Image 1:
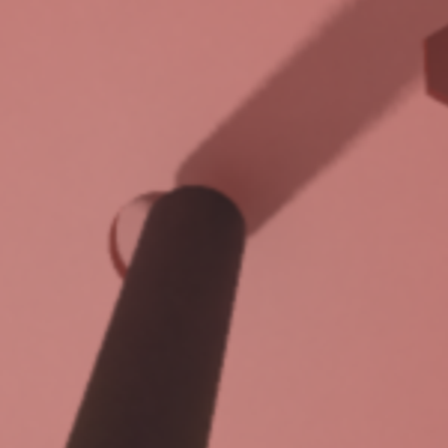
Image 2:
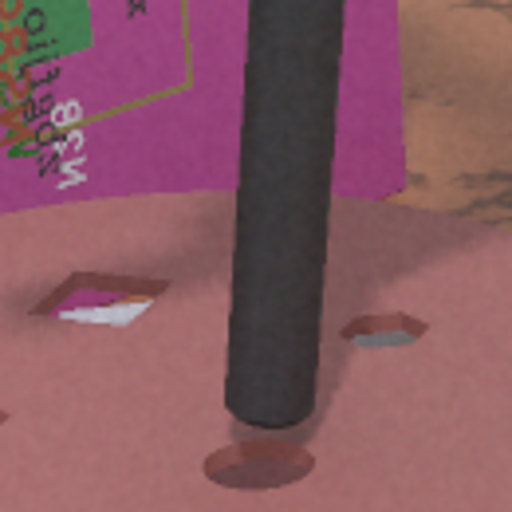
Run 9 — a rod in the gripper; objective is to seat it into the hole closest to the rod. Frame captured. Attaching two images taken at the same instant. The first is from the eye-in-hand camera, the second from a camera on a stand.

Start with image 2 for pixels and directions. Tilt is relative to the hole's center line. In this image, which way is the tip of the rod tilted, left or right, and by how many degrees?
Left, 7 degrees
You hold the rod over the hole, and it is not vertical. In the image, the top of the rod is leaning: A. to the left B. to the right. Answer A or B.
B
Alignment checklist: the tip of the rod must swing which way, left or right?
right
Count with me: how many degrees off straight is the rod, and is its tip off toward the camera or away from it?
4 degrees, toward the camera.
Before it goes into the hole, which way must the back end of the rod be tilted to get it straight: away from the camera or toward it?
The back end must be tilted 4° toward the camera.
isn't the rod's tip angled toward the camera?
yes
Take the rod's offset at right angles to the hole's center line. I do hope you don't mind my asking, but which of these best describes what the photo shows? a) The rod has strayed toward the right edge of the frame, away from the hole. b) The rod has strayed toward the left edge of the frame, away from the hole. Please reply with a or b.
a
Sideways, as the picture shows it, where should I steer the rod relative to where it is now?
Further left
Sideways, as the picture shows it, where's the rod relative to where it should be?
Too far right
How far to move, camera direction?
5 mm toward the camera.
